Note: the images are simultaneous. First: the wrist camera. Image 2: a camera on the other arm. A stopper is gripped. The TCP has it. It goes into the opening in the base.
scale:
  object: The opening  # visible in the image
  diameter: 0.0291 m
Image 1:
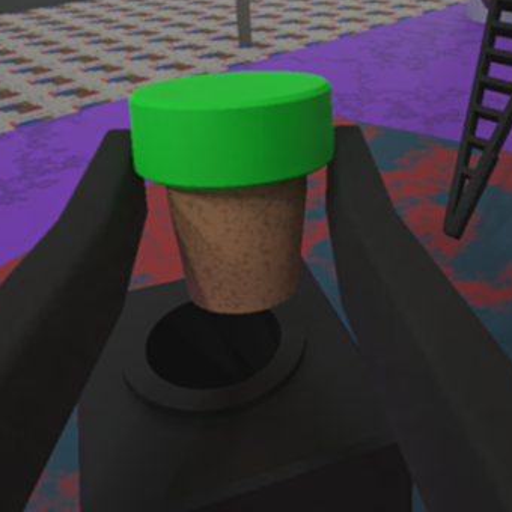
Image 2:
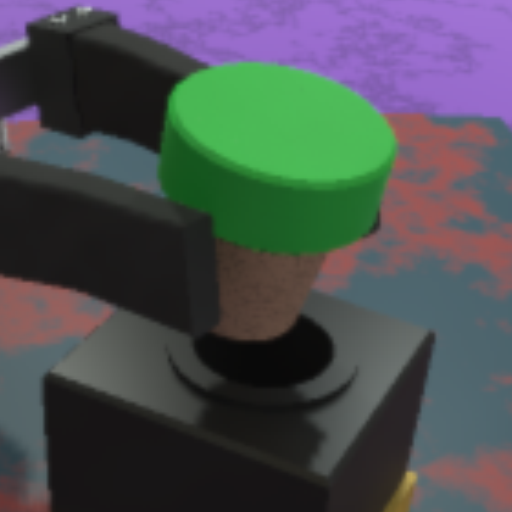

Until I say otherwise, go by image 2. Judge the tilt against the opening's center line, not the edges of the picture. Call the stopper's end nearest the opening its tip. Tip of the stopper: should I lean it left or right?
Right.
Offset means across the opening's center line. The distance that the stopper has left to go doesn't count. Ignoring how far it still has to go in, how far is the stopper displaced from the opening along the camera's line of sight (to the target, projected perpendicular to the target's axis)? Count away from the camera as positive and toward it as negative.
-5 mm
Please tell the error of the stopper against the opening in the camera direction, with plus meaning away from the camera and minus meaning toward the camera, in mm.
-5 mm
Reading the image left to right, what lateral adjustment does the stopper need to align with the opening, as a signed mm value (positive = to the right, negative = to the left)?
+5 mm
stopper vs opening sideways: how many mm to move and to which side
5 mm, right
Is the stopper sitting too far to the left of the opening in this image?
Yes
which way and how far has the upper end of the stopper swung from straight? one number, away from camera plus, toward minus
-6°
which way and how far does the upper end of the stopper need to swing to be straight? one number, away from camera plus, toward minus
+6°
